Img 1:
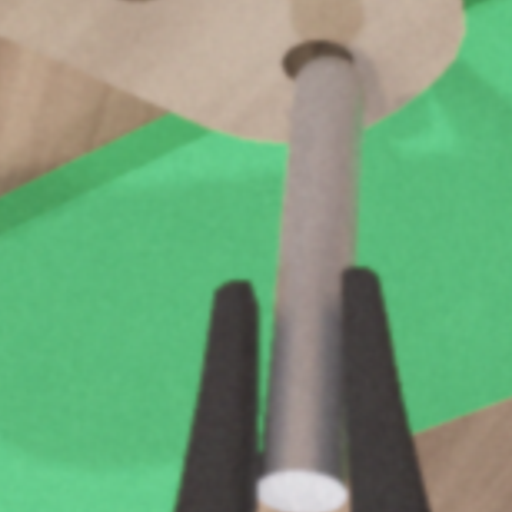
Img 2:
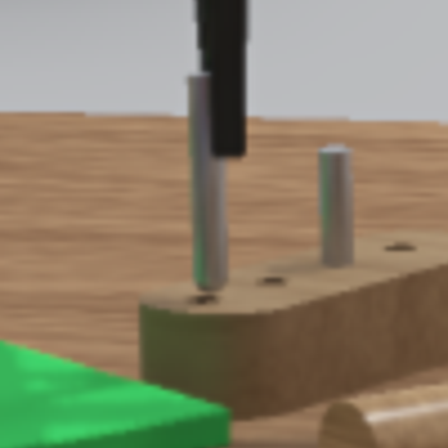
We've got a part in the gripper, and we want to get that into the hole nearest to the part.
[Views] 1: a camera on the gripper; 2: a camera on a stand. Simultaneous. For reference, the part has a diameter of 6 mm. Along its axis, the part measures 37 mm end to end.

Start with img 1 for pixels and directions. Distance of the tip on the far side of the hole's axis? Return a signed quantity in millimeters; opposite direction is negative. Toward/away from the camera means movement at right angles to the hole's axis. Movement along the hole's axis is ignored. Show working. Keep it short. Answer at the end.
Img 1: tip at (331, 64), hole at (317, 63)
Img 2: tip at (211, 293), hole at (203, 299)
Let g be the gap along the axis, d the offset away from img 1's camera, and s the offset to the right in img 1
s ≈ 1.1 mm
In img 1 it looks 0.1 mm out along the axis: 0.77 g + 0.63 d = 0.1
In img 2 it looks 1.4 mm across the axis (right is positive): -1.0 d - 0.02 s = 1.4
Solving: g = 1.3 mm, d = -1.4 mm
So: -1.4
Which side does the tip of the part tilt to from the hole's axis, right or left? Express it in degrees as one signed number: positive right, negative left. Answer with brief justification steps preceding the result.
Tip at (331, 64)
30 mm back along its center line: (307, 400)
If it were straight, that would be at (340, 399)
The difference has a component of 33.0 px left
At about 14.19 px/mm, that's 33.0 / 14.19 = 2.3 mm
Its rear end leans asin(2.3 / 30) = 4° that way, so its tip points right
So: 4
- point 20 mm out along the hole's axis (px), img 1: (321, 269)
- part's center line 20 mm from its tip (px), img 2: (207, 174)
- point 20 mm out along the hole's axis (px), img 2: (200, 182)
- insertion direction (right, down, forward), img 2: [0.02, 0.99, 0.10]
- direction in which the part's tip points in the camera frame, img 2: [0.03, 1.00, 0.02]
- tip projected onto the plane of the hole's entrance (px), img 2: (211, 301)
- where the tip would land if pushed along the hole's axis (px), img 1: (330, 52)
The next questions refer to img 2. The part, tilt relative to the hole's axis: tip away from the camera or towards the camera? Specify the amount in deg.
4° towards
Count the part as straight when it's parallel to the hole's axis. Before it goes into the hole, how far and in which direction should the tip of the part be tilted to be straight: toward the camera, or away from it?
4° away from the camera
